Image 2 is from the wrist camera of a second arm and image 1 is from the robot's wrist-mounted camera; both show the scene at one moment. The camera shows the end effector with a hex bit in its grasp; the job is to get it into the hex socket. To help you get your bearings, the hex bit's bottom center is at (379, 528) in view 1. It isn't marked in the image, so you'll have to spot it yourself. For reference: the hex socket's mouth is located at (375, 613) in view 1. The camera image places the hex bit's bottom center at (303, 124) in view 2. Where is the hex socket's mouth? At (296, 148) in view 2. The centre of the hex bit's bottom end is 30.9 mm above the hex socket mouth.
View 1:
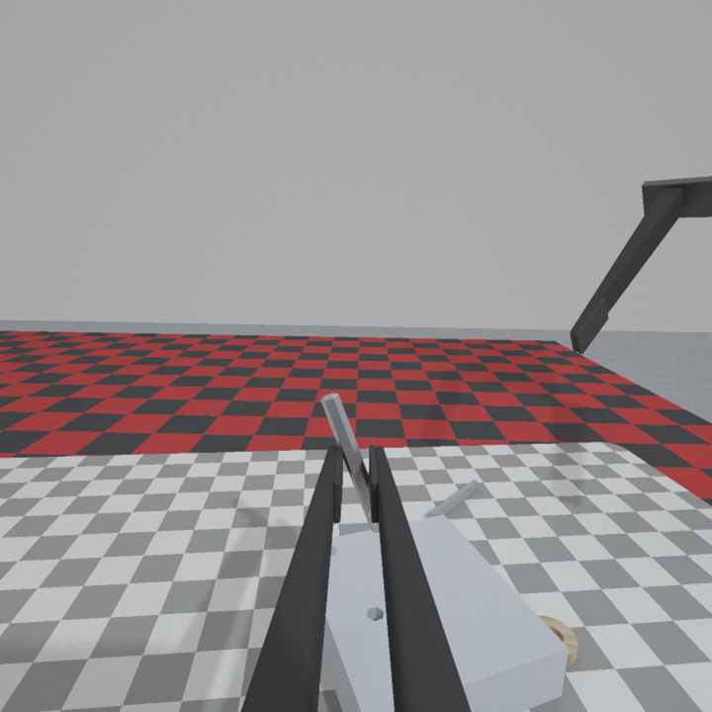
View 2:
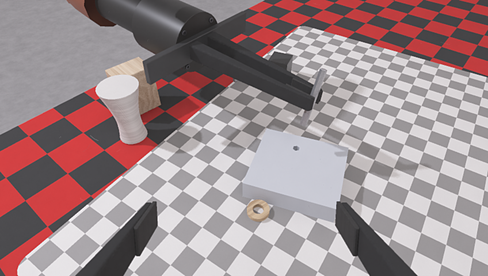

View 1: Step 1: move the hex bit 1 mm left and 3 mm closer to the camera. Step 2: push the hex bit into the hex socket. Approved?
Not yet. Swing the hex bit's tail end 20 degrees right, pivoting on its bottom. Roll it 20 degrees counterclockwise, as seen from its tail end. Then make that move, and push it straight in.
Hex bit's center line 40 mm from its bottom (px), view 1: (338, 419)
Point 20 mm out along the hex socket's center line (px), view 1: (376, 562)
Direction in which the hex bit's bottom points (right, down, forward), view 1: [0.33, 0.92, 0.20]
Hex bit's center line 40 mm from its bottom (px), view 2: (320, 79)
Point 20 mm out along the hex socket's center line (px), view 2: (298, 132)
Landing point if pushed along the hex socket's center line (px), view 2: (298, 150)
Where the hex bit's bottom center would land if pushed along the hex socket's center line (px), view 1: (376, 606)
